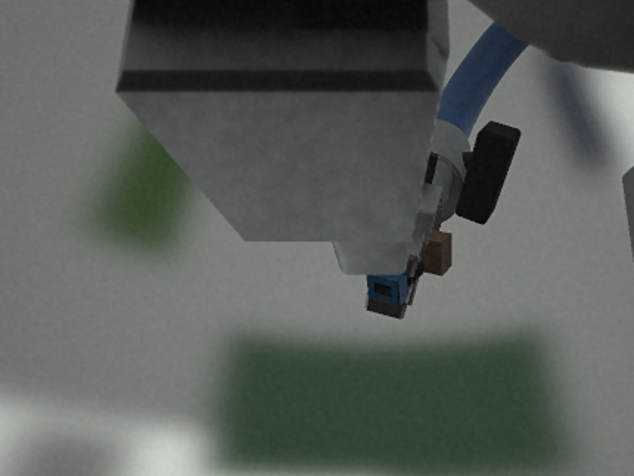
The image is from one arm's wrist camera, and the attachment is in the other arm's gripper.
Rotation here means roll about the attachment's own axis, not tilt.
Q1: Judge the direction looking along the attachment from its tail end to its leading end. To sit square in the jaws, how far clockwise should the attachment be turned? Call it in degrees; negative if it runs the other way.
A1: -15.7
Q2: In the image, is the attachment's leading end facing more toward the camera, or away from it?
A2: toward
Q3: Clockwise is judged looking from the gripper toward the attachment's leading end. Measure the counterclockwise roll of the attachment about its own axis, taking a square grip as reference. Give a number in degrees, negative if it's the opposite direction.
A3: -15.7
